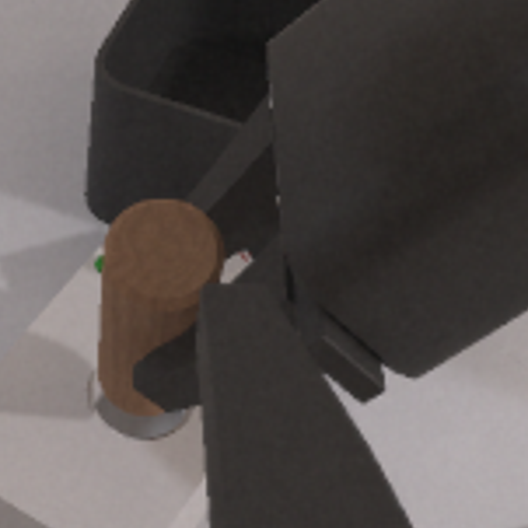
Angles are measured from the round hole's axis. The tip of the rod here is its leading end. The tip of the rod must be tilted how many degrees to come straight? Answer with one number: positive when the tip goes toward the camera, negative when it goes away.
+17°
